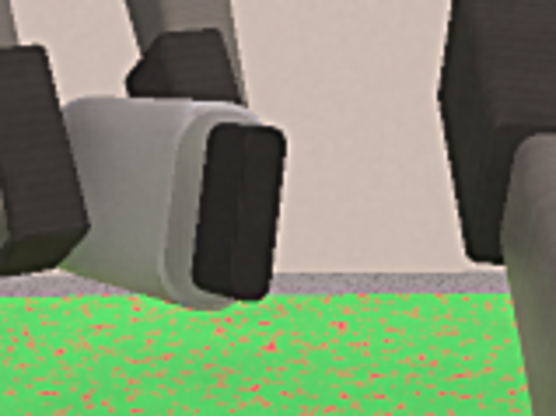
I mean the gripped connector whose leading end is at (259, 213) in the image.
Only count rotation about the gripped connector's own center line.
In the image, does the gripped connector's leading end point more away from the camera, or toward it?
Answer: Toward
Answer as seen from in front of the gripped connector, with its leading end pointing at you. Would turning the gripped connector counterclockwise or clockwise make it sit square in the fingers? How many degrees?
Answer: Counterclockwise, 12.7°
